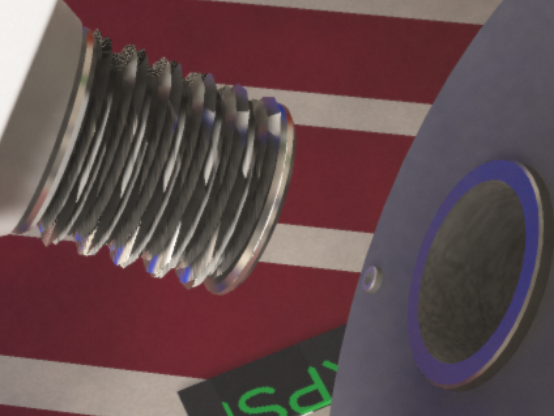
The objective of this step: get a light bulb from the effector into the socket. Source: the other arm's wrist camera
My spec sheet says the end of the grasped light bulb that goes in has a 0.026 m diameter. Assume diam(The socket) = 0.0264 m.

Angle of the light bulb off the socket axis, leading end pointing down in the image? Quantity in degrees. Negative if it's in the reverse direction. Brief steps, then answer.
Leading end at (253, 200)
20 mm back along its center line: (93, 145)
If it were straight, that would be at (94, 148)
The difference has a component of 3.1 px up in the image
At about 8.6 px/mm, that's 3.1 / 8.6 = 0.4 mm
Its tail end leans asin(0.4 / 20) = 1° that way, so its leading end points down in the image
Answer: 1
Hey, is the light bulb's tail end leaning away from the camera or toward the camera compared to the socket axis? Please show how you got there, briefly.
Leading end at (253, 200)
20 mm back along its center line: (93, 145)
If it were straight, that would be at (94, 148)
The difference has a component of 2.6 px away from the camera
At about 2.17 px/mm, that's 2.6 / 2.17 = 1.2 mm
Its tail end leans asin(1.2 / 20) = 3° that way, so its leading end points toward the camera
Answer: away
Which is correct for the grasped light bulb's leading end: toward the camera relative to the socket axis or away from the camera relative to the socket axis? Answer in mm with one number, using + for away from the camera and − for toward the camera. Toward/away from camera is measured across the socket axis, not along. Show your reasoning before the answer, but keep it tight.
Leading end at (253, 200), socket at (469, 271)
Gap along the axis ≈ 32.5 mm
Pushed straight in, it lands at (469, 271)
Its miss has a component of 0.7 px toward the camera
Scale that way ≈ 3.58 px/mm
Offset = 0.7 / 3.58 = 0.2 mm
Answer: -0.2
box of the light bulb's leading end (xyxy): [214, 111, 295, 290]
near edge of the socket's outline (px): (516, 286)
